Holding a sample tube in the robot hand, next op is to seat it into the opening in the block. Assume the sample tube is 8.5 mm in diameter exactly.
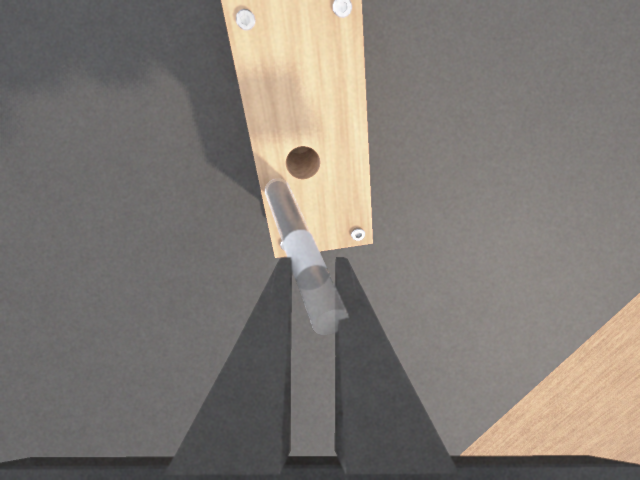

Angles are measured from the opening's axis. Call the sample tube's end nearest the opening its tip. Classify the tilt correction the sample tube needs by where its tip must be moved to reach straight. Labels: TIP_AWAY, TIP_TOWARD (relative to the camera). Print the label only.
TIP_AWAY
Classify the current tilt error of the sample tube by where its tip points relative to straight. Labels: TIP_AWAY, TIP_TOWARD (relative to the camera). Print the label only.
TIP_TOWARD
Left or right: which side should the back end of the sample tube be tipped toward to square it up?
Left
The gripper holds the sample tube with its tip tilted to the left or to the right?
The tip is tilted to the left.
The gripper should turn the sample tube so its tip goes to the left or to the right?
So the tip goes to the right.
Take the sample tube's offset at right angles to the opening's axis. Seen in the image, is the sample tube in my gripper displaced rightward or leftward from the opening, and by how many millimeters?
Leftward, 9.4 mm
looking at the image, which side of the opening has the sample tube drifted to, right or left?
left
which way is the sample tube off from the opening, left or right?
left
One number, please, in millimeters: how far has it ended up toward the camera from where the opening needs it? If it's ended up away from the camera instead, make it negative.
-7.8 mm
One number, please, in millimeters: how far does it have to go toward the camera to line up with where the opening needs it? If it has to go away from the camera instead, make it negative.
+7.8 mm
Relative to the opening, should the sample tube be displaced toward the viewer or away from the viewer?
Toward the viewer
